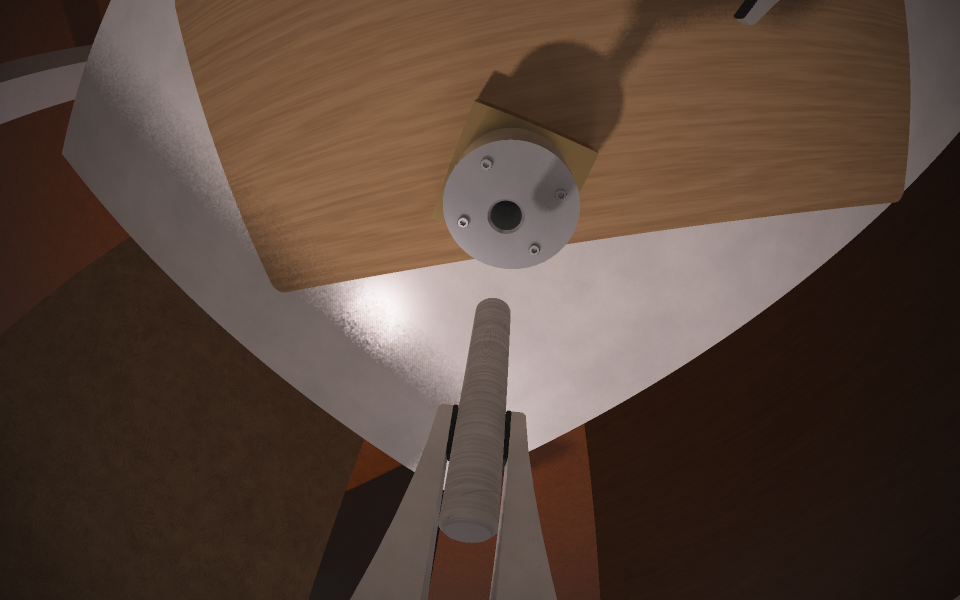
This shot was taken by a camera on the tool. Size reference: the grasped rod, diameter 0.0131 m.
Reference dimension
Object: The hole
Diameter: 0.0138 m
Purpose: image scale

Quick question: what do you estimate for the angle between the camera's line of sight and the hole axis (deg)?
20.3 degrees
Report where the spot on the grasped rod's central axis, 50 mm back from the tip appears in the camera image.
(482, 408)
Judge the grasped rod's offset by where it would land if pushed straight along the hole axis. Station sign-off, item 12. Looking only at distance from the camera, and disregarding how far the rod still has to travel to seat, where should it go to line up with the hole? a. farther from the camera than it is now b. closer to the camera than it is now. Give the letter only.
b
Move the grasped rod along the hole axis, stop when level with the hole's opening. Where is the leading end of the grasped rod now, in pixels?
(498, 264)
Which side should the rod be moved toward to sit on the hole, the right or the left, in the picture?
right
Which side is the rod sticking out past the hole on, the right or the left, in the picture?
left
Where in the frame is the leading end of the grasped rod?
(493, 310)
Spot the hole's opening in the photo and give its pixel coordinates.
(506, 216)
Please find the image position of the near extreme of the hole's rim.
(507, 201)
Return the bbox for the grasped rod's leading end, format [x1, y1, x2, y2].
[479, 299, 507, 322]
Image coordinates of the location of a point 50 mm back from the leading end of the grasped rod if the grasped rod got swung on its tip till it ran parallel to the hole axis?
(482, 408)
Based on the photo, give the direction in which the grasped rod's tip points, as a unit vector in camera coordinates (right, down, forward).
[0.10, -0.51, 0.85]
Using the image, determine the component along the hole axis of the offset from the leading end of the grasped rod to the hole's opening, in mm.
38.6 mm
